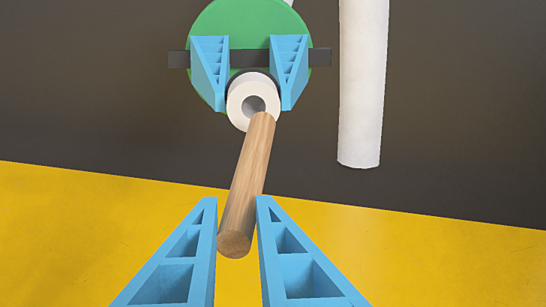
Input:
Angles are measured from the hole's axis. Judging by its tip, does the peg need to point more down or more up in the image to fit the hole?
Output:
down
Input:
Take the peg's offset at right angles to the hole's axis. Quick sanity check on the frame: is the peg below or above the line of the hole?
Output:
Above
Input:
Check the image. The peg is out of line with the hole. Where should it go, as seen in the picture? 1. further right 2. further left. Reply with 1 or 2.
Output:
2
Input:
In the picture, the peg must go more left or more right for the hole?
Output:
More left
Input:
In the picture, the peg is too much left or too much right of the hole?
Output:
Too much right
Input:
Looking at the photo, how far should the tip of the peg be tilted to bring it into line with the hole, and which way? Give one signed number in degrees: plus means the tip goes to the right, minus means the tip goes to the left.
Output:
-9°
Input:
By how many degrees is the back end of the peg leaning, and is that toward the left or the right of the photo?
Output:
9°, toward the left.
